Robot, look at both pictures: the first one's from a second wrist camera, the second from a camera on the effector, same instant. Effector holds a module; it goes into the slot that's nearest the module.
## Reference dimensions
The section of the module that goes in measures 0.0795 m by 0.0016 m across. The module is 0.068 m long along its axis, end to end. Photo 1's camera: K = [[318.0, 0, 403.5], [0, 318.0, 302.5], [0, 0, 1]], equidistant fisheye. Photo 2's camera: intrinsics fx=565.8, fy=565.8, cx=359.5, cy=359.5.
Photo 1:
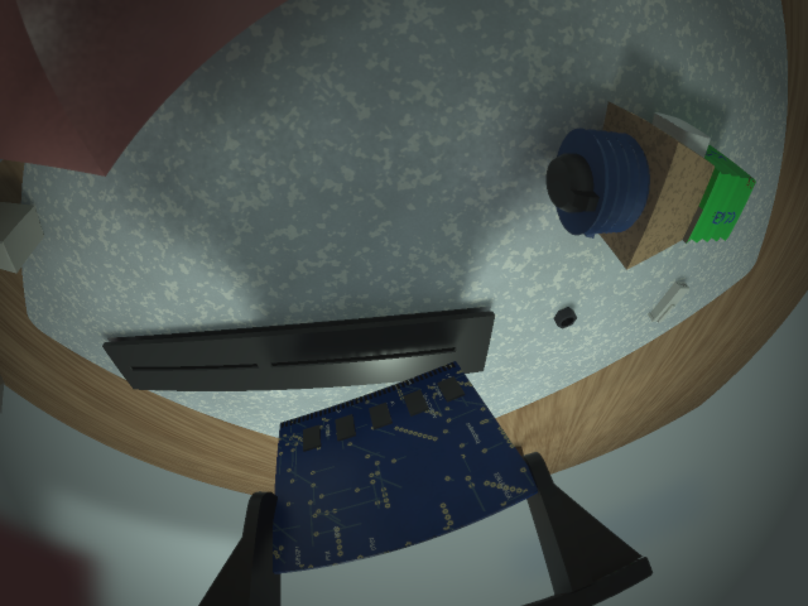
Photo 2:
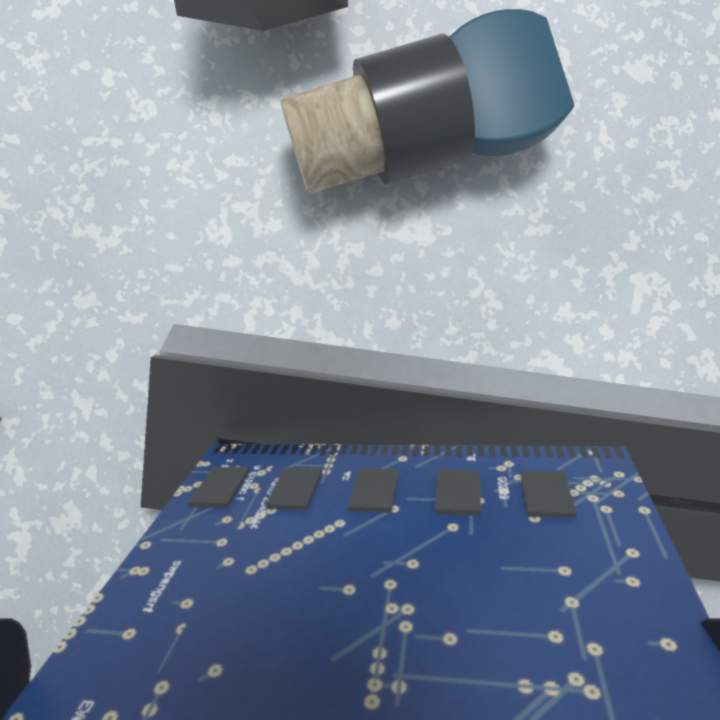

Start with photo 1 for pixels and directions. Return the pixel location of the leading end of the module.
(366, 395)
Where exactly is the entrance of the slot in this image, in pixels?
(361, 359)
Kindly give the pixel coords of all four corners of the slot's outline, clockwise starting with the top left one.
(273, 363), (452, 348), (451, 351), (275, 366)
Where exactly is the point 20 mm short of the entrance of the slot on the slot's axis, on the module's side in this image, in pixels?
(362, 397)
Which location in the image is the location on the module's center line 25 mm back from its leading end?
(376, 439)
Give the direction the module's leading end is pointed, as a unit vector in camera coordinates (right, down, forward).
[-0.23, -0.38, 0.90]
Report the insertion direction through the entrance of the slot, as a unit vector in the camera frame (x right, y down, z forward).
[-0.11, -0.60, 0.79]
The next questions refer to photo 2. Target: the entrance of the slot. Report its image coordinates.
(398, 468)
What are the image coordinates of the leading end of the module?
(405, 448)
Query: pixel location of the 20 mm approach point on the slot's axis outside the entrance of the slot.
(405, 508)
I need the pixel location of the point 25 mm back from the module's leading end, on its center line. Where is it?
(390, 533)
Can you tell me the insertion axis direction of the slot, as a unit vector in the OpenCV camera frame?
[0.01, -0.18, 0.98]
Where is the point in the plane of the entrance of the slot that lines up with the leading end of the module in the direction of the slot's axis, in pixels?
(401, 428)
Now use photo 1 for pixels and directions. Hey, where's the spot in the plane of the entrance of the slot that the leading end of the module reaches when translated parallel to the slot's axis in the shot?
(365, 372)
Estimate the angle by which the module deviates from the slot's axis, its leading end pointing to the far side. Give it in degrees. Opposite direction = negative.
+14
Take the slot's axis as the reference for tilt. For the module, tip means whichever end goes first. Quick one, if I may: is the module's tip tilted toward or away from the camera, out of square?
Away
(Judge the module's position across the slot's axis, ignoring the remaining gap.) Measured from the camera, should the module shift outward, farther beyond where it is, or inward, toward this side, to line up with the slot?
Inward
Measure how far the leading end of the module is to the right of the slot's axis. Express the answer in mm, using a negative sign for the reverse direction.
+1.6
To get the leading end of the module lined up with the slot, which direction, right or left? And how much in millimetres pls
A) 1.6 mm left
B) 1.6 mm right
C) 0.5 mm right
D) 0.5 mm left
A
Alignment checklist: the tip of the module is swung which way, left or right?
left
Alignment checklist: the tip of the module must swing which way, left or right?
right
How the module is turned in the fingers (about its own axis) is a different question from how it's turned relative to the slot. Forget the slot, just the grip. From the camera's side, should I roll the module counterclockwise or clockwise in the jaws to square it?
clockwise
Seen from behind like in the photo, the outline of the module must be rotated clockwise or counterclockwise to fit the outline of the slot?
clockwise
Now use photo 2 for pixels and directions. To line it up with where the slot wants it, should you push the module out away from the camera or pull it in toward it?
Push out
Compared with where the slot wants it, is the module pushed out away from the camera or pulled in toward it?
Pulled in
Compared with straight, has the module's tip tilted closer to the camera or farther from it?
Closer to the camera.
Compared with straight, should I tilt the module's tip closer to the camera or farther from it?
Farther from the camera.
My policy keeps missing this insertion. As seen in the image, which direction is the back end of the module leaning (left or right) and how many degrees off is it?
Left, 11 degrees
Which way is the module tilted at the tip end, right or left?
Right
